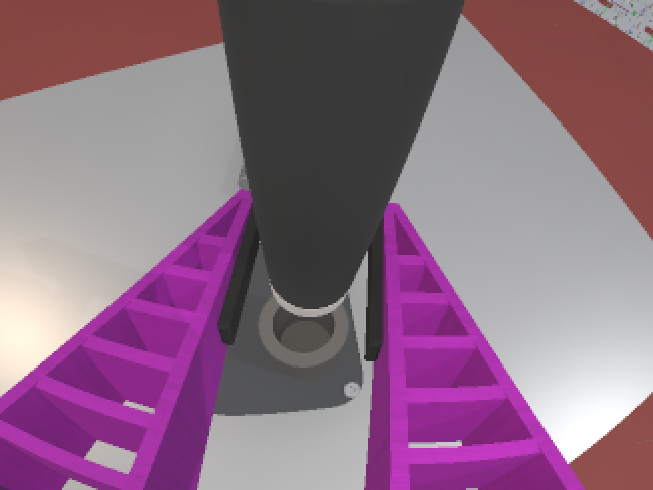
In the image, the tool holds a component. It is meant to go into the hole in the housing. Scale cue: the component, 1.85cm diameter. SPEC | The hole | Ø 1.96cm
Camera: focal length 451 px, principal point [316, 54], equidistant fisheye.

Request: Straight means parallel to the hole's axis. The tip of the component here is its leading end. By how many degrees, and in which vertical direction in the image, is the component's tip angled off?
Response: 4° up
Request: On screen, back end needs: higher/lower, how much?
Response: Higher, 4°
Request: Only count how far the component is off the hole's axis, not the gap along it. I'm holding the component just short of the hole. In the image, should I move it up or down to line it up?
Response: down
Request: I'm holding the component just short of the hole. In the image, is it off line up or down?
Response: up
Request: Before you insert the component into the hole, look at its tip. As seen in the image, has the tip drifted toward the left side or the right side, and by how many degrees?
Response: The left side, 2 degrees
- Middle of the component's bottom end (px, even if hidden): [309, 281]
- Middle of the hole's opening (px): [303, 324]
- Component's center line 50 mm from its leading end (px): [319, 195]
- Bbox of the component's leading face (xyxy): [275, 249, 344, 314]
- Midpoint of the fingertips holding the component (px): [318, 208]
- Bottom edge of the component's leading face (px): [309, 314]
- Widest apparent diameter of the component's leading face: 69 px
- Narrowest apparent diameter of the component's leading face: 64 px
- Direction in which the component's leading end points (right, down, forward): [-0.04, 0.68, 0.73]
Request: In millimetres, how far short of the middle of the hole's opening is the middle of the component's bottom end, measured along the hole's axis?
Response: Can't tell exactly from nearly end-on: about 33 to 49 mm. A side view would help.
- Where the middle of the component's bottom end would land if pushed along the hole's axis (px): [311, 321]
